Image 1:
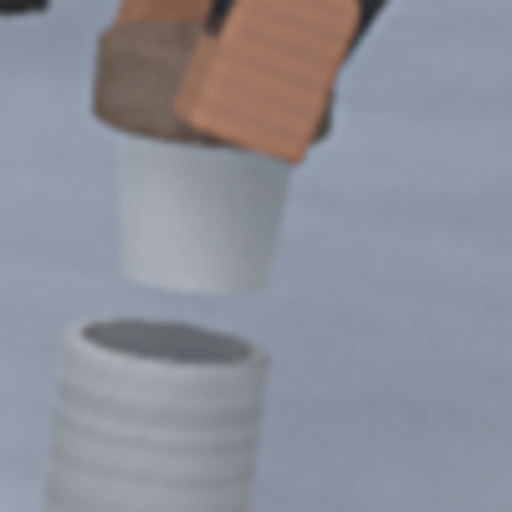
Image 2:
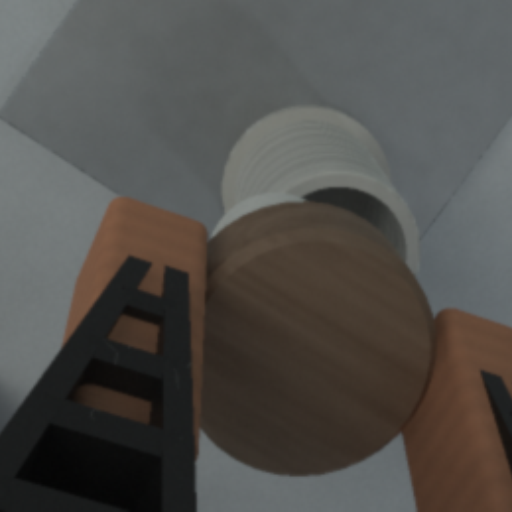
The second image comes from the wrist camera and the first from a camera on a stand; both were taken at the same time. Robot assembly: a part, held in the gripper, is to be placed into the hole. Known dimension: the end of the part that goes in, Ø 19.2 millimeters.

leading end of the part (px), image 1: [194, 277]
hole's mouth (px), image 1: [166, 342]
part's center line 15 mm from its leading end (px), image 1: [208, 145]
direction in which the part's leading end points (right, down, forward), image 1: [-0.09, 0.96, 0.28]
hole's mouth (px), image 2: [336, 255]
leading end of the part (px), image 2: [272, 256]
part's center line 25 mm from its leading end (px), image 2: [307, 349]
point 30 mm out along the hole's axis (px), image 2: [383, 363]
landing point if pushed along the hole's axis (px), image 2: [264, 227]
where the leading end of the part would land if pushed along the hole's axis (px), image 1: [183, 365]
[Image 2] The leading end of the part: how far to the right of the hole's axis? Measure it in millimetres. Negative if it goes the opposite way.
-7.9
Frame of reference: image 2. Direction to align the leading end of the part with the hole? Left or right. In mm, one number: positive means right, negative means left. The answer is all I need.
7.9
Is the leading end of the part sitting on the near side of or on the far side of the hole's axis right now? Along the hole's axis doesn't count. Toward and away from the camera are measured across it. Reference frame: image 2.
near side
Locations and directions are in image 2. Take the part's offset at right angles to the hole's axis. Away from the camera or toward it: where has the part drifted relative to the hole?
Toward it
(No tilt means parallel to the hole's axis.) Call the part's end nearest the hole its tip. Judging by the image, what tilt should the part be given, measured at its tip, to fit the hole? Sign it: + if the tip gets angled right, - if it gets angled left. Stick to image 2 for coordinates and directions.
2°
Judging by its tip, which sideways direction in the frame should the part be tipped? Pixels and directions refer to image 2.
Right
